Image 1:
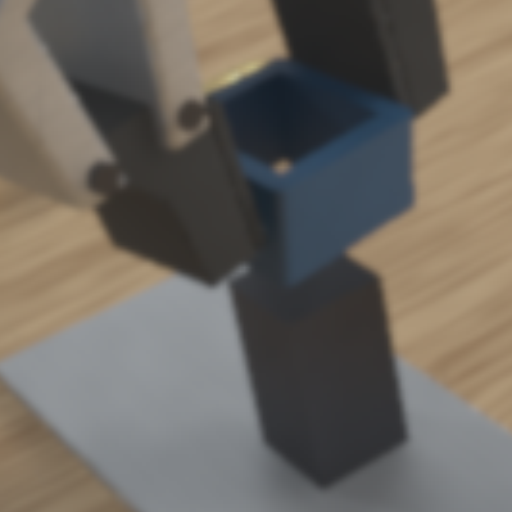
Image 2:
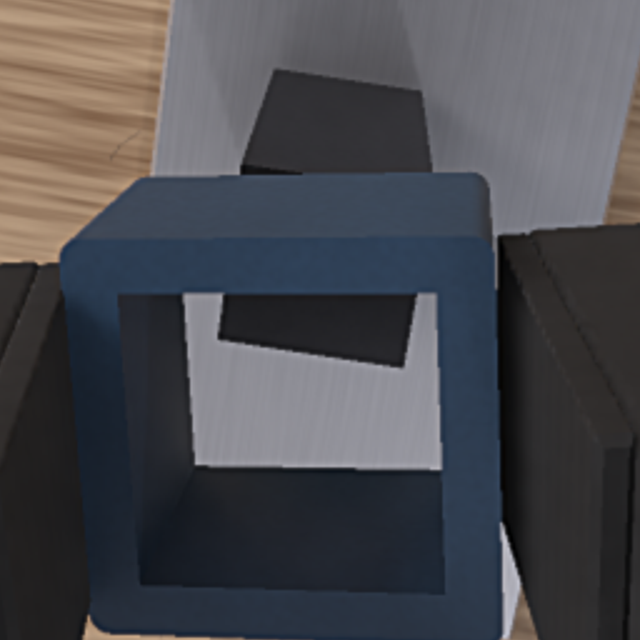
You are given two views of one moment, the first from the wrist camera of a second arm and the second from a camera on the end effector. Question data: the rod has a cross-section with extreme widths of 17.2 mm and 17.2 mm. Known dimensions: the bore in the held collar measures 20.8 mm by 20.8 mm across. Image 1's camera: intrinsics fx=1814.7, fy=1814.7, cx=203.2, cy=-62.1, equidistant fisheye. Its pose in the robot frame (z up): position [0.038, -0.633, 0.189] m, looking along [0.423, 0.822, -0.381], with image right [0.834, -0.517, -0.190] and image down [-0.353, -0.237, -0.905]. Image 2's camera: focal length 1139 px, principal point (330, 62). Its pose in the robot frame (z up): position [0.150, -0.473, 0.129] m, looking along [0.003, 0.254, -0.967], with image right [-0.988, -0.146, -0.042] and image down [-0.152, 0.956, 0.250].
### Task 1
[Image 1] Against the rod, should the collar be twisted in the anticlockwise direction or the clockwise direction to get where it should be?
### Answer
clockwise

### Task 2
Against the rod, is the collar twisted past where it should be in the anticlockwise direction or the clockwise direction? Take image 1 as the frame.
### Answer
anticlockwise

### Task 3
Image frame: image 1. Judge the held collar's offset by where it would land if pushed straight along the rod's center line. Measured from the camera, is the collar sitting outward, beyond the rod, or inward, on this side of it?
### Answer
Outward

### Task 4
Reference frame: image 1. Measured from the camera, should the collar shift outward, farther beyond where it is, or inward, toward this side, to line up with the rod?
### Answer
Inward

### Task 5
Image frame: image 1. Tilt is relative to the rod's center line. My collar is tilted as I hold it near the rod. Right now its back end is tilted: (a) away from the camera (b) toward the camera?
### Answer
b

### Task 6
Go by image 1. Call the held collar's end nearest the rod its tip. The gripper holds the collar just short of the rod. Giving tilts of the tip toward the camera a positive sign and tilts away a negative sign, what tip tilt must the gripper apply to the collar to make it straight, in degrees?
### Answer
+2°
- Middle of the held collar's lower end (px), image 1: (285, 213)
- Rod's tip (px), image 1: (303, 278)
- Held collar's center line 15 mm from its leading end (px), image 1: (280, 127)
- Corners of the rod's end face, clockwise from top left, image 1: (226, 281), (317, 234), (381, 275), (288, 326)
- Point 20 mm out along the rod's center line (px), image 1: (280, 167)
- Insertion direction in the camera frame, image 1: [0.19, 0.91, 0.38]
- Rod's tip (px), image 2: (324, 268)
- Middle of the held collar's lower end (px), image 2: (314, 345)
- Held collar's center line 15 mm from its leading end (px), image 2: (285, 435)
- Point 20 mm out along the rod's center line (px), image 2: (311, 386)
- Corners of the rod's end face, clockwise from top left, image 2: (240, 163), (435, 193), (403, 368), (216, 340)
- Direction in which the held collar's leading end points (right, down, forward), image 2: [0.12, -0.16, 0.98]
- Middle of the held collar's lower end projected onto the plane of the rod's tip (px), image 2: (321, 284)
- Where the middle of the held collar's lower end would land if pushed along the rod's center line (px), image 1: (297, 274)
